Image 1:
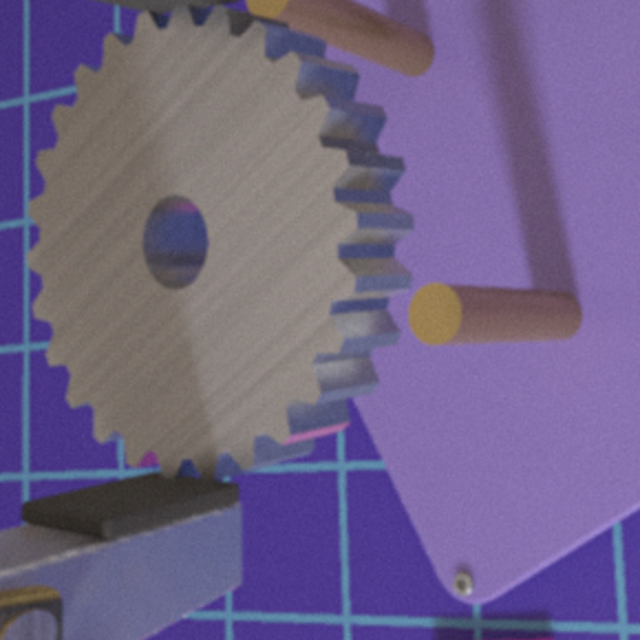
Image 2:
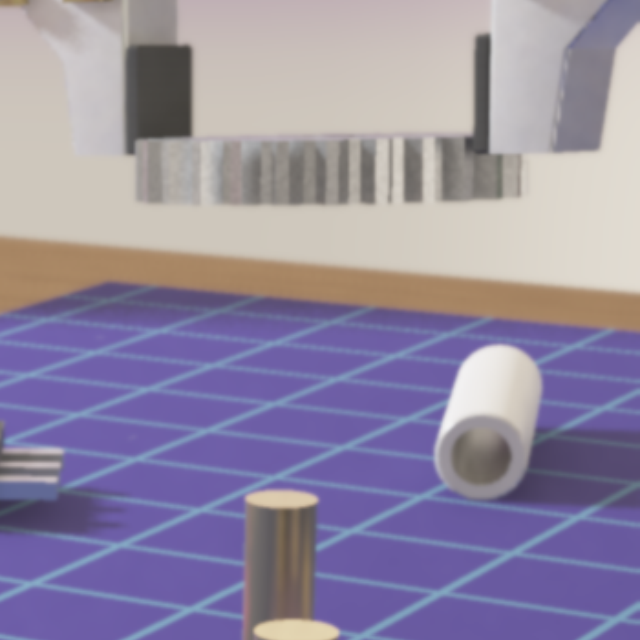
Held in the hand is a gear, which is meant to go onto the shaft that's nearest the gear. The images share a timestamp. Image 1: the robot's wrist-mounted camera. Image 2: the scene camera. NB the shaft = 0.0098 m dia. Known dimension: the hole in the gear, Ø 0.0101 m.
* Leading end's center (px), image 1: [238, 242]
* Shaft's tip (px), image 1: [434, 314]
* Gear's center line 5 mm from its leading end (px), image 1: [199, 242]
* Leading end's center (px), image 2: [329, 198]
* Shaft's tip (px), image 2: [281, 499]
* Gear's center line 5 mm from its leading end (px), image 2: [329, 159]
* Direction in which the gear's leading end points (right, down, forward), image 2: [0.02, 0.99, 0.15]
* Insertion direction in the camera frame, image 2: [0.02, 0.97, 0.26]
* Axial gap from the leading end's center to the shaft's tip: 0.0423 m
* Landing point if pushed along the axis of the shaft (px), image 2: [321, 511]
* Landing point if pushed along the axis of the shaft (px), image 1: [450, 263]

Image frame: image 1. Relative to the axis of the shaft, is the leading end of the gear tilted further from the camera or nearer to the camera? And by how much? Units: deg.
5° nearer

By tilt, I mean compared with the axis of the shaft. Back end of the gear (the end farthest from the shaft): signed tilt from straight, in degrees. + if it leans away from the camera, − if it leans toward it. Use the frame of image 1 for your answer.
5°

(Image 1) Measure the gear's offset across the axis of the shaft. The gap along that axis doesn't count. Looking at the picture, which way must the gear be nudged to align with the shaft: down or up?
Down

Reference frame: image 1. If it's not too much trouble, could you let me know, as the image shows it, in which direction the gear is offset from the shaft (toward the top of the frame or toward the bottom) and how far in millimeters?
Toward the top of the frame, 7.9 mm

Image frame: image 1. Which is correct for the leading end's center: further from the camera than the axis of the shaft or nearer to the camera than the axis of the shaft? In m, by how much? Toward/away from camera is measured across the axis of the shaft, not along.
0.0023 m nearer

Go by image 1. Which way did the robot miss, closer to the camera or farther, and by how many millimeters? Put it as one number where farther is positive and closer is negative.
-2.3 mm

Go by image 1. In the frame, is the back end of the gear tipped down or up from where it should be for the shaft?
down
